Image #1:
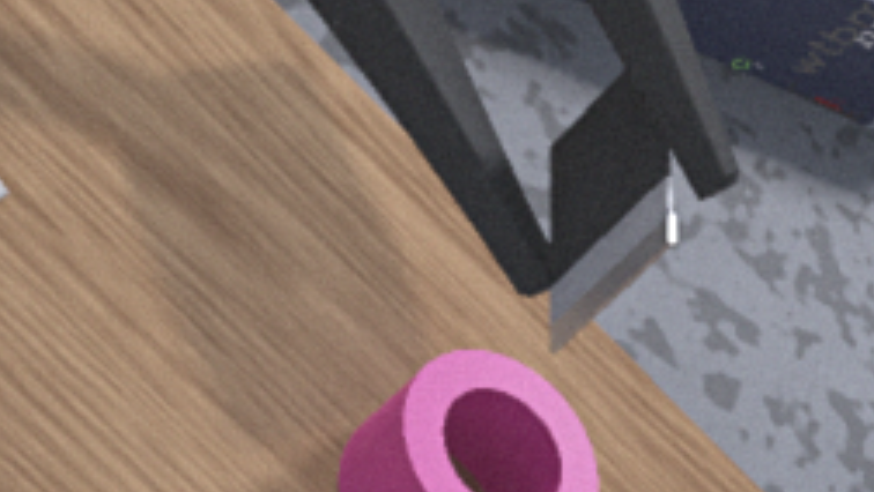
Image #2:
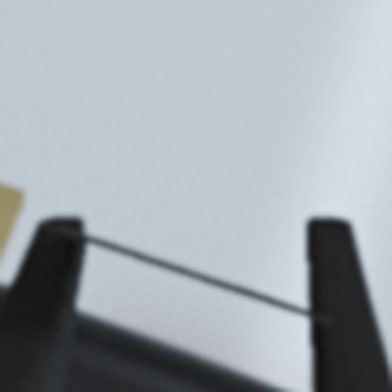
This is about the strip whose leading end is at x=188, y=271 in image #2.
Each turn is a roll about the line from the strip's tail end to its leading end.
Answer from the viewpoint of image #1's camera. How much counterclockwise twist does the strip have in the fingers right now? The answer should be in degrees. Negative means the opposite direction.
17
